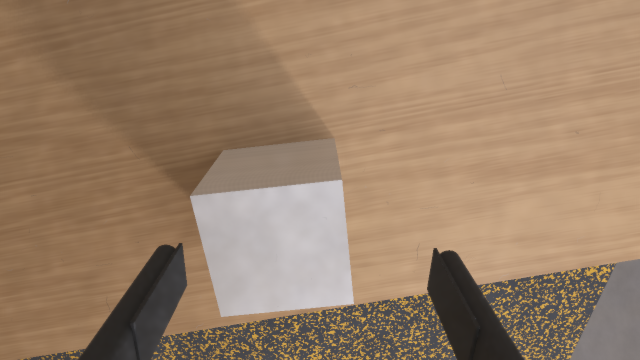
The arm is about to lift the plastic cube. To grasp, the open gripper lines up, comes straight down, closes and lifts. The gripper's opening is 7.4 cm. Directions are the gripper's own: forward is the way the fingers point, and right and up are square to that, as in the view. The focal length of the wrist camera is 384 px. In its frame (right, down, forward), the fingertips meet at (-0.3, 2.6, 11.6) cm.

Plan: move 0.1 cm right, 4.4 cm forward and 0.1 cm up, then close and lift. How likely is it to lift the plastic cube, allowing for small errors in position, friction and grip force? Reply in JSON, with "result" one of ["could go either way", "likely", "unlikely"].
{"result": "could go either way"}

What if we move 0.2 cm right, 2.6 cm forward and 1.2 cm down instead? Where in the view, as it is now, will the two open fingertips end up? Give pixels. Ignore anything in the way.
(215, 251) and (411, 255)

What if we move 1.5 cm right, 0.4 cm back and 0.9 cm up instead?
(231, 246) and (490, 252)

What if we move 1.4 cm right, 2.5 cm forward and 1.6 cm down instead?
(248, 262) and (443, 266)

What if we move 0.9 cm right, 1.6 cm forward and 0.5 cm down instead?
(228, 250) and (441, 254)
